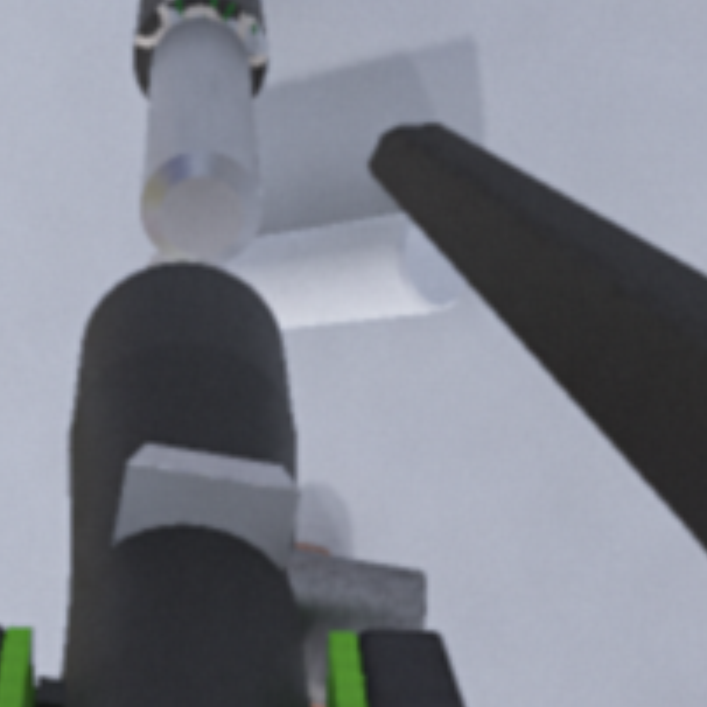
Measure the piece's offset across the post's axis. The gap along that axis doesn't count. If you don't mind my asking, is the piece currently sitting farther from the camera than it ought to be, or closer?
farther
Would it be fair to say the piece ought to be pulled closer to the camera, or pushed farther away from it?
pulled
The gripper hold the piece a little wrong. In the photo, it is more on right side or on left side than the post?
Left side
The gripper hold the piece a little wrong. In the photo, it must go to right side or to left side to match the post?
Right side
